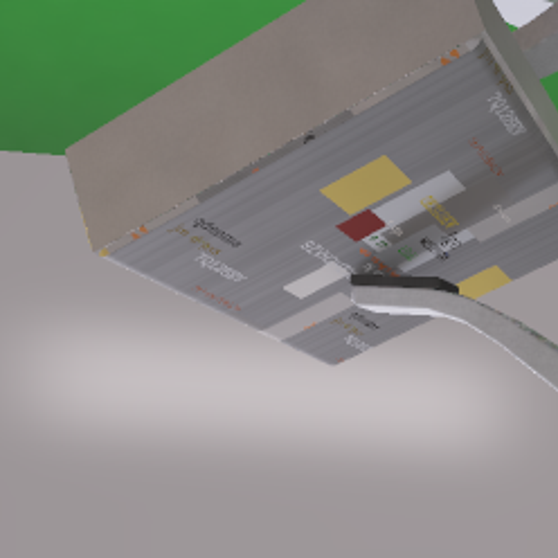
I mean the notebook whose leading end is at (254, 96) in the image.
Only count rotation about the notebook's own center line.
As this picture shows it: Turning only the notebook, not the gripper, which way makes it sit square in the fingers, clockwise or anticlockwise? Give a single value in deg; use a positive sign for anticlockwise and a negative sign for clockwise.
-28
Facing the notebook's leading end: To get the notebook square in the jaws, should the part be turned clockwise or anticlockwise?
Clockwise
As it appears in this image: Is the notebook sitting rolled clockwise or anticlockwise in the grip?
Anticlockwise
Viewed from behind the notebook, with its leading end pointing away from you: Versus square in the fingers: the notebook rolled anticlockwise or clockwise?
Clockwise
